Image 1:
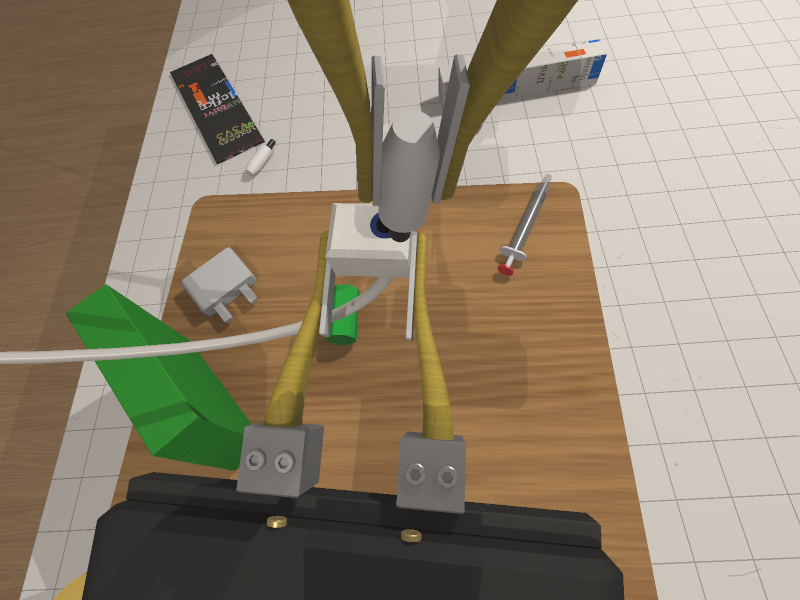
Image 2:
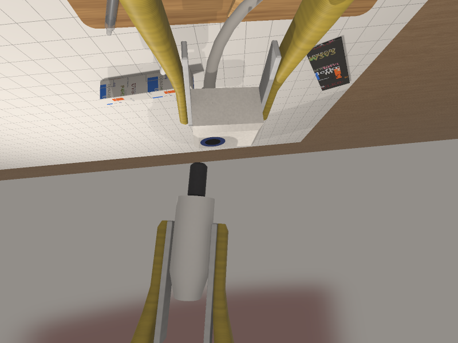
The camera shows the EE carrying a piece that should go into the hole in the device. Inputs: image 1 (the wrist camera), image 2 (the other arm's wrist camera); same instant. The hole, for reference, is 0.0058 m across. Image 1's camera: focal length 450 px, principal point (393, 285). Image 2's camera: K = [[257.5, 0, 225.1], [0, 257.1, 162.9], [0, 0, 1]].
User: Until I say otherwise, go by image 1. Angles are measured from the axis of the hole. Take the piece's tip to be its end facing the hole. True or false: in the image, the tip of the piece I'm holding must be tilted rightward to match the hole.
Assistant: True
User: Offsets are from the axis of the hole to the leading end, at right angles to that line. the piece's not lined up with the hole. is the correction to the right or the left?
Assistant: to the left
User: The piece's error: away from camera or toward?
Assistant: Toward the camera.
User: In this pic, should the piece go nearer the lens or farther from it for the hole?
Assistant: Farther
